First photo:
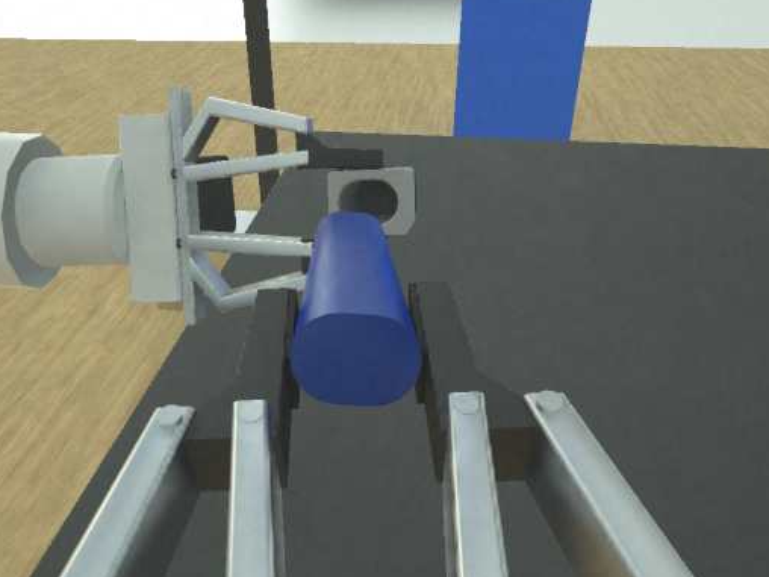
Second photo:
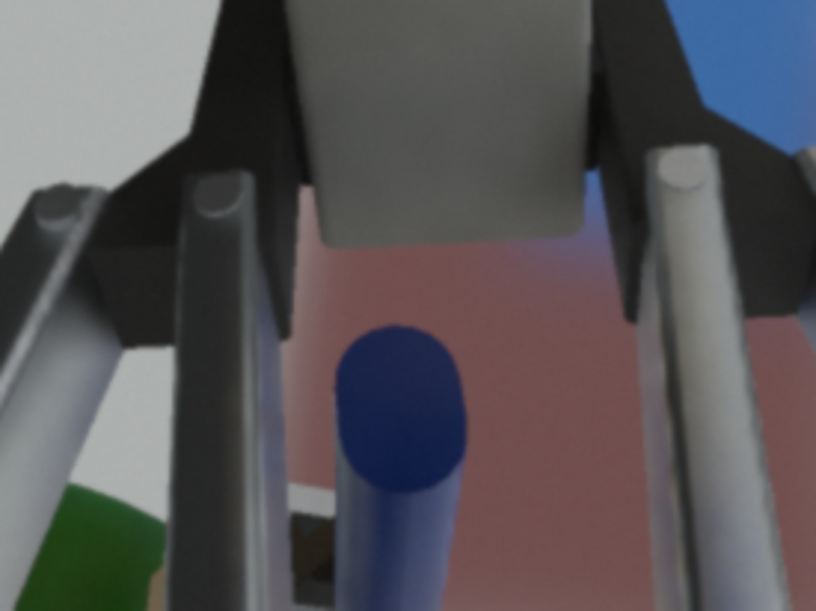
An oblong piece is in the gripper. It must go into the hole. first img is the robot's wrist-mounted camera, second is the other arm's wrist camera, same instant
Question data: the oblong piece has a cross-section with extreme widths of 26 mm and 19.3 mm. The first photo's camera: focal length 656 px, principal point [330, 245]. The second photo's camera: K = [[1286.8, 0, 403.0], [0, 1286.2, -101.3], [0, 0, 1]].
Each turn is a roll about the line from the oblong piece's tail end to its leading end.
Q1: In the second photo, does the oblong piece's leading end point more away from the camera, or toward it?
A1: toward
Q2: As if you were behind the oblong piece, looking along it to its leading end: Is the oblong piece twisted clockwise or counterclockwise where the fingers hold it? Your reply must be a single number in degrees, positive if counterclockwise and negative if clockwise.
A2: -6
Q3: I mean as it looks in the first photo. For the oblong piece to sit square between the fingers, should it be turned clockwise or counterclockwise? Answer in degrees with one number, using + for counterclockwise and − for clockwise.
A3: 6
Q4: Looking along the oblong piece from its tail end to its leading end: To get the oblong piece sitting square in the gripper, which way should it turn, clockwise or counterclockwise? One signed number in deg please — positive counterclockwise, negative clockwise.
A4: 6
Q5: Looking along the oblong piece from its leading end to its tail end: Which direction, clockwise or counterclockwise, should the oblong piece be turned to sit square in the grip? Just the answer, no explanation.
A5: clockwise
